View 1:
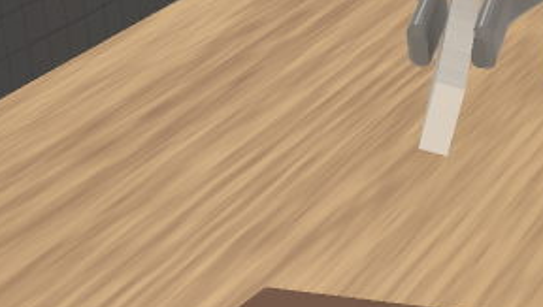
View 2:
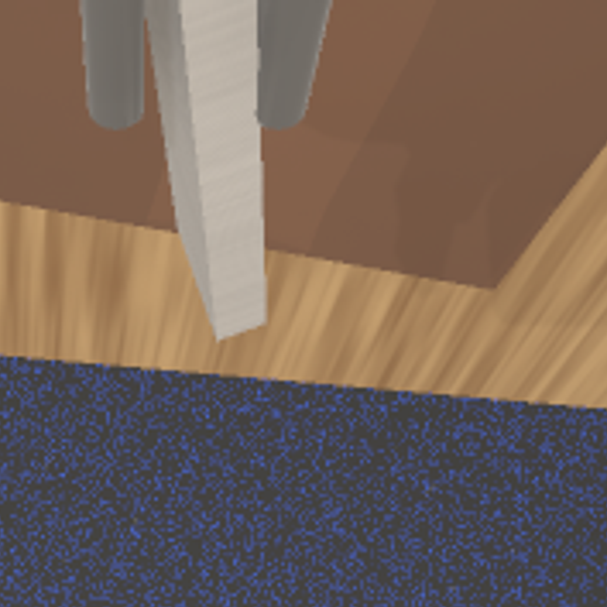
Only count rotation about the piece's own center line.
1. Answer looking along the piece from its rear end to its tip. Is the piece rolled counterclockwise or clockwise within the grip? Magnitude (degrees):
counterclockwise, 17.4°
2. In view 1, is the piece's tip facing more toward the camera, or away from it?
toward
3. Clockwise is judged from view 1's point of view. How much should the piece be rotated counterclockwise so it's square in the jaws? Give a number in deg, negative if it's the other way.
+17.4
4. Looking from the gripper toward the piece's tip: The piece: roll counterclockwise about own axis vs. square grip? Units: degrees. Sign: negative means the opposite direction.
+17.4
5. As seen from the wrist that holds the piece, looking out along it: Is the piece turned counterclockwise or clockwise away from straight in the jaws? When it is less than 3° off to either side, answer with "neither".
counterclockwise
